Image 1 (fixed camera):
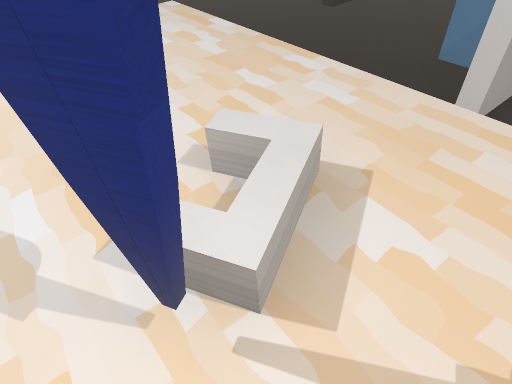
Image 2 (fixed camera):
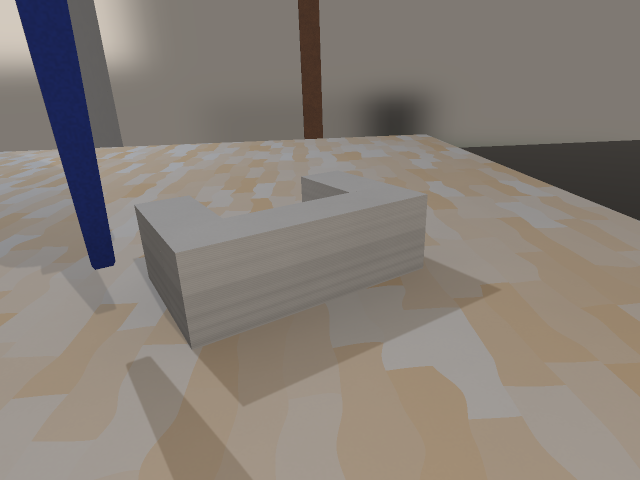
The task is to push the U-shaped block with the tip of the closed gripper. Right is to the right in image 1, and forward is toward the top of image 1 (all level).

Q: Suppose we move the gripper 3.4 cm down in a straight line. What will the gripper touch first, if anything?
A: The table
